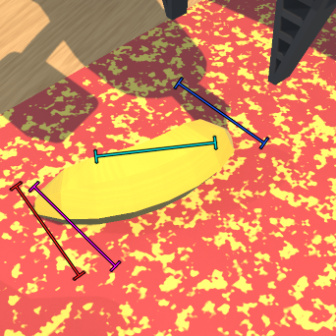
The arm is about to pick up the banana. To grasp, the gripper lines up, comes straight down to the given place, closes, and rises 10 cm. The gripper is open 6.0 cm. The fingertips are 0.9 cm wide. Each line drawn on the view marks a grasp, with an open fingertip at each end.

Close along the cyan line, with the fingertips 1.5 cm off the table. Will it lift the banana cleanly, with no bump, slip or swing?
No.
